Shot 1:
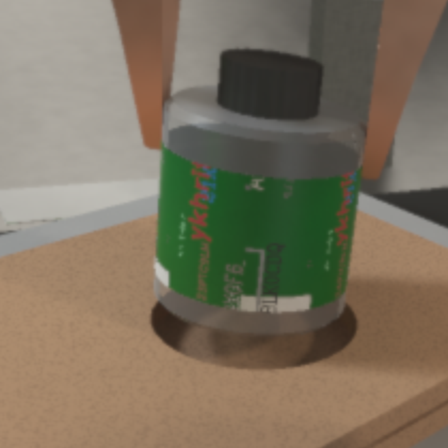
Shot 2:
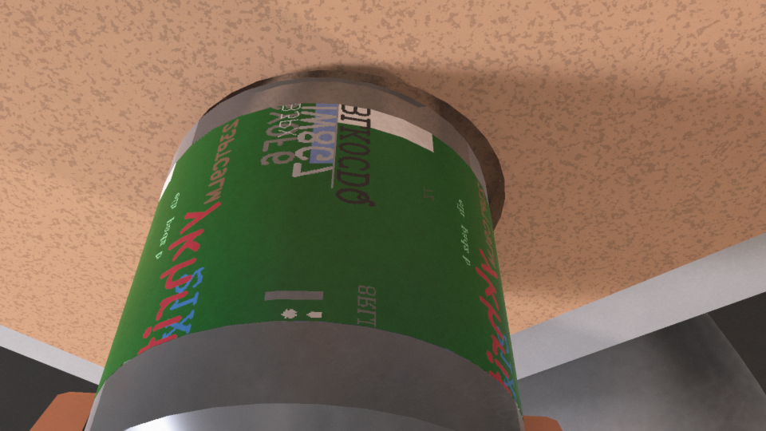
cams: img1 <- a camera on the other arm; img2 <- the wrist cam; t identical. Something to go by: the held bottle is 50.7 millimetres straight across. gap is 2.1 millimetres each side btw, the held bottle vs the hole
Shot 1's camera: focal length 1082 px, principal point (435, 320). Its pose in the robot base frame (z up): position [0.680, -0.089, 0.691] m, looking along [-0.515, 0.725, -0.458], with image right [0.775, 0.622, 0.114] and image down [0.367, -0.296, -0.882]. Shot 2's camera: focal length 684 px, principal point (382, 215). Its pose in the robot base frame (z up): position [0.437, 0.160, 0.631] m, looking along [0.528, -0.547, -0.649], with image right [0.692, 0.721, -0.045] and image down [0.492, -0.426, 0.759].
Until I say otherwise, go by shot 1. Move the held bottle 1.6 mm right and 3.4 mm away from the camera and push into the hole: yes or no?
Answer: No. That move goes the wrong way. Tilt the held bottle's rear end 3° left and 4° towards the camera, pivoting on its leading end. Move the held bottle 1.6 mm right and 3.4 mm towards the camera. Then push it straight in.
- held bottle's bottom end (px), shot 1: (250, 300)
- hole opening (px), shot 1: (255, 317)
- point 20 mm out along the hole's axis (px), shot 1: (258, 250)
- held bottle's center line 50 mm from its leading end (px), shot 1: (267, 118)
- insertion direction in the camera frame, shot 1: [-0.11, 0.88, 0.46]
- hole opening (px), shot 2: (342, 200)
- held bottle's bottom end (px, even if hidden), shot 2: (329, 201)
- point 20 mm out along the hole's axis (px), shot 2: (331, 298)
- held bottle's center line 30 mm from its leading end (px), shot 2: (318, 358)
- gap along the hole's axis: 3.3 mm
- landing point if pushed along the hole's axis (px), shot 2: (331, 186)
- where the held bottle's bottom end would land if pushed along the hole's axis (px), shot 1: (249, 311)
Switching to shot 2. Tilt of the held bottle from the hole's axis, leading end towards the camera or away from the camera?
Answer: away
